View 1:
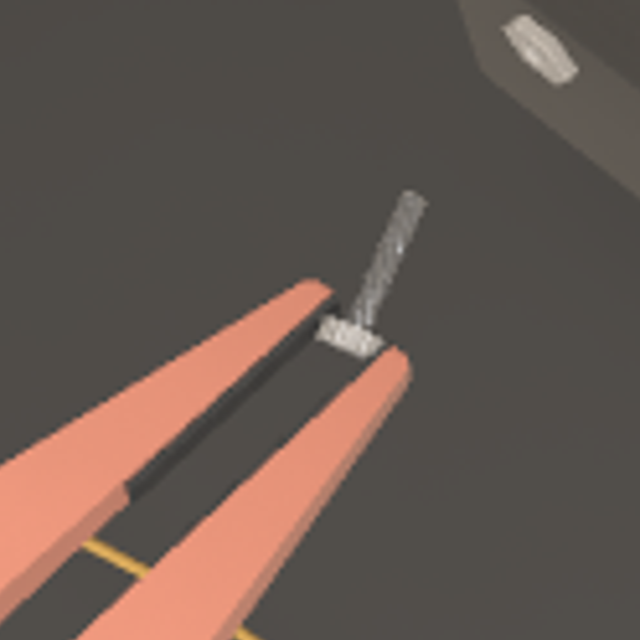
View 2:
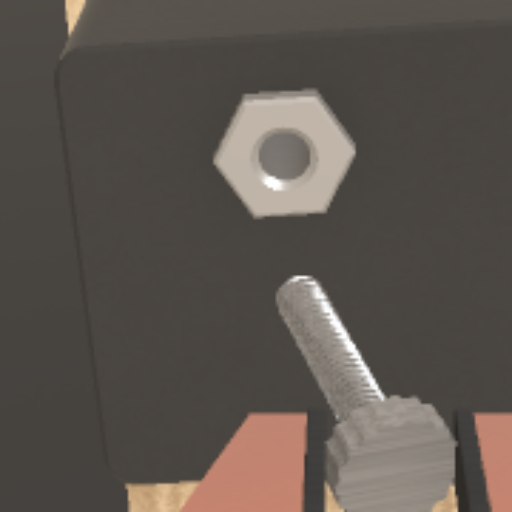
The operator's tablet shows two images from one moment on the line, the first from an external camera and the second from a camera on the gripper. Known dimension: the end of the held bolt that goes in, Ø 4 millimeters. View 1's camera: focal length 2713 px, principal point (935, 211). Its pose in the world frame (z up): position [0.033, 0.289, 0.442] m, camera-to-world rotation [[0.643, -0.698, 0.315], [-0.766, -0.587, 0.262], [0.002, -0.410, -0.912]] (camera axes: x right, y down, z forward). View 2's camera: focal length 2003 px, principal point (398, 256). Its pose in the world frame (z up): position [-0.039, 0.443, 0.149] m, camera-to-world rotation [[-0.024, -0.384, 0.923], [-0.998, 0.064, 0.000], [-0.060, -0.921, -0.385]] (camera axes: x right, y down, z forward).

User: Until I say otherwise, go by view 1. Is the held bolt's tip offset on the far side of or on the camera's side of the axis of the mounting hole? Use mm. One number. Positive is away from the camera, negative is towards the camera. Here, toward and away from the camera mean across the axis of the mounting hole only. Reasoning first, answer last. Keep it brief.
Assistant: View 1: tip at (415, 196), mounting hole at (534, 55)
View 2: tip at (298, 294), mounting hole at (284, 159)
Let g be the gap along the axis, d the offset away from view 1's camera, and s the offset downward in view 1
s ≈ 2.4 mm
In view 1 it looks 26.6 mm out along the axis: 0.97 g + 0.26 d = 26.6
In view 2 it looks 10.9 mm out along the axis: 0.34 g + 0.91 d + 0.25 s = 10.9
Solving: g = 27.1 mm, d = 1.2 mm
Answer: 1.2
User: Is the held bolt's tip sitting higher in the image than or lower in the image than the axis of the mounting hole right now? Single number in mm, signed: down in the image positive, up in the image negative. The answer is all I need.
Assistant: 2.4
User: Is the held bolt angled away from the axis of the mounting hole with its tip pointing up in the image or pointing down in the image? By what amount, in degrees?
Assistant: 21° up
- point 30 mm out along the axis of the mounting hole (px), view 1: (391, 196)
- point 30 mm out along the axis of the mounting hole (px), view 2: (273, 287)
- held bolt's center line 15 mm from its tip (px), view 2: (357, 401)
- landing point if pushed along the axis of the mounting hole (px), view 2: (304, 177)
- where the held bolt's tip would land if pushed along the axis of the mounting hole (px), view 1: (545, 68)
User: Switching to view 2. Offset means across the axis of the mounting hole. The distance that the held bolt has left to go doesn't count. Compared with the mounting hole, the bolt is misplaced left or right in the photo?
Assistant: Right
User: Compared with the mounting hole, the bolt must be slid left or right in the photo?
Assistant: Left
